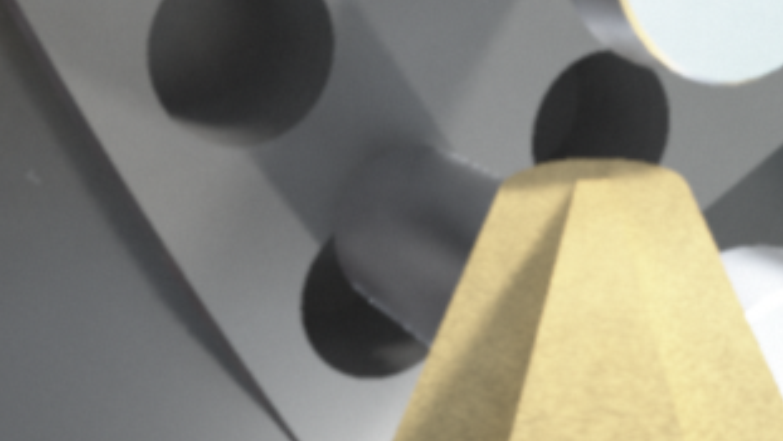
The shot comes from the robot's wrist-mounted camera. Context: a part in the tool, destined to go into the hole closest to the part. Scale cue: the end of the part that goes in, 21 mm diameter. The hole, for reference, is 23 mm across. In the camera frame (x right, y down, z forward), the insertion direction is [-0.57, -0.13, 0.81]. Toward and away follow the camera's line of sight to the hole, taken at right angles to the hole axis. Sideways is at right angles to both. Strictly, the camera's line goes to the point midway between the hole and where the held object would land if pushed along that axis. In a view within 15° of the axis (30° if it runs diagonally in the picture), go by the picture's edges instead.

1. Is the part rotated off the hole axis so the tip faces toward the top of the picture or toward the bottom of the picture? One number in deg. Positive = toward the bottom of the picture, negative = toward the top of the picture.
0
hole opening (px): [384, 296]
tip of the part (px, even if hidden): [408, 224]
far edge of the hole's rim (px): [446, 337]
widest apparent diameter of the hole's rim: 179 px
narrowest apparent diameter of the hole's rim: 153 px
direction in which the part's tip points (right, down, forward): [-0.57, -0.13, 0.81]

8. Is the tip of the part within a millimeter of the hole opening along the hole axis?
yes
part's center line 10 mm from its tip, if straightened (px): [445, 248]
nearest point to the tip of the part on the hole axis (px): [385, 296]
